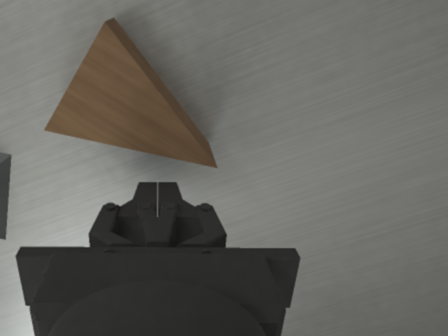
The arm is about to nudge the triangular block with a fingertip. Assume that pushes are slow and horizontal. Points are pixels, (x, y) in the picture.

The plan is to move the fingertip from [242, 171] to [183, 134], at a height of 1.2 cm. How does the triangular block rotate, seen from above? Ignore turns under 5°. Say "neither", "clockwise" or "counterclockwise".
neither
